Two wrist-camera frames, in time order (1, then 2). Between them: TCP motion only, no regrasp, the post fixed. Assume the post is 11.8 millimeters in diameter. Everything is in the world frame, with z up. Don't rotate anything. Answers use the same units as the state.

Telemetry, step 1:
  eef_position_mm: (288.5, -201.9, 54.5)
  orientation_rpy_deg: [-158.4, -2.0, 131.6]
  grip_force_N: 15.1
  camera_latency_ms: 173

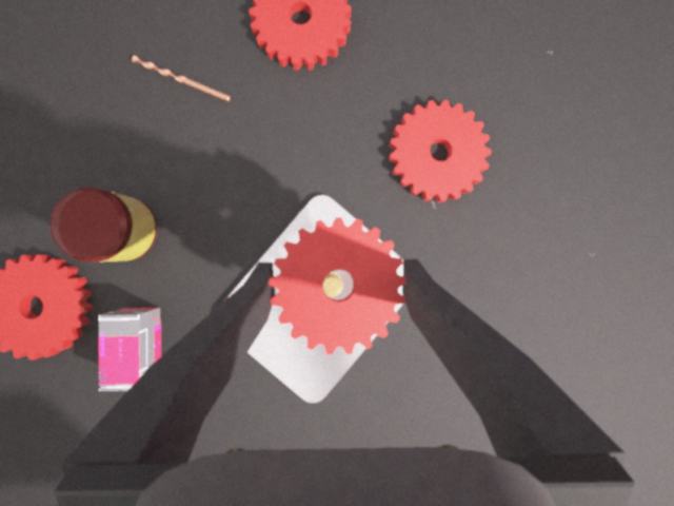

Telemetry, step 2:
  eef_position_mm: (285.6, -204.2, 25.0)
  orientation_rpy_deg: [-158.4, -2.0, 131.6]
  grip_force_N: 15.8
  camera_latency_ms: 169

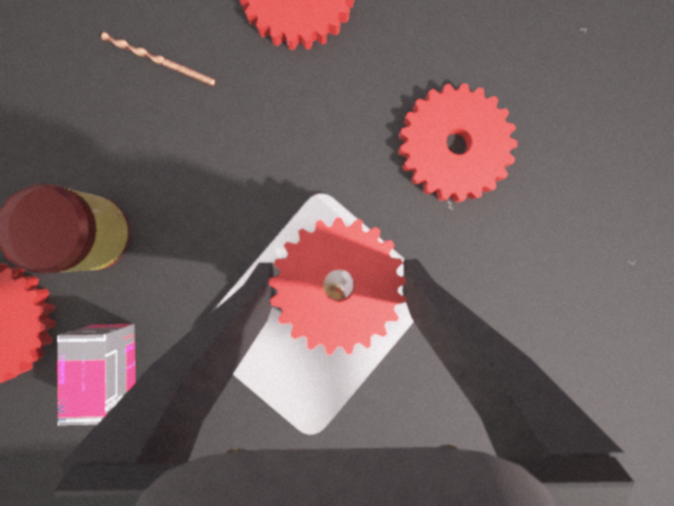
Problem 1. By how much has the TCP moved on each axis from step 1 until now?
(-2.9, -2.3, -29.5)
